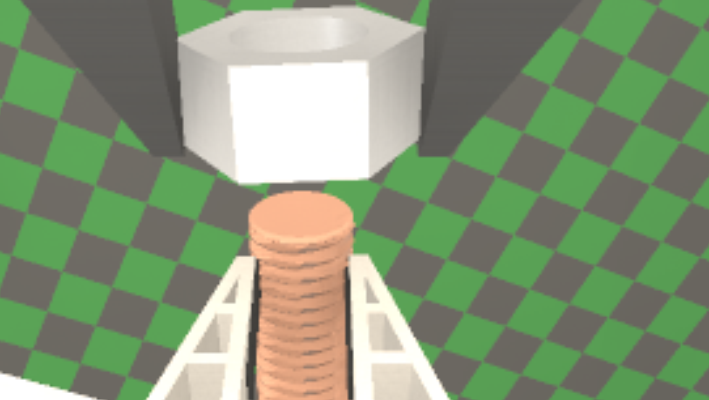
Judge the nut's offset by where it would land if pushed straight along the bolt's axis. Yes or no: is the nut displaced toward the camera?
Yes

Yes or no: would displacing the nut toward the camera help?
No

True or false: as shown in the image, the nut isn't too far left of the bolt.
True

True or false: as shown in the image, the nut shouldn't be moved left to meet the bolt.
False

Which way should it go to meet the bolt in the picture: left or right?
Left

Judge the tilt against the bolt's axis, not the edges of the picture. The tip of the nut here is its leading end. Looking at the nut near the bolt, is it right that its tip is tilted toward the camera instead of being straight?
Yes

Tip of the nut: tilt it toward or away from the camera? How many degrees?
Away, 3°
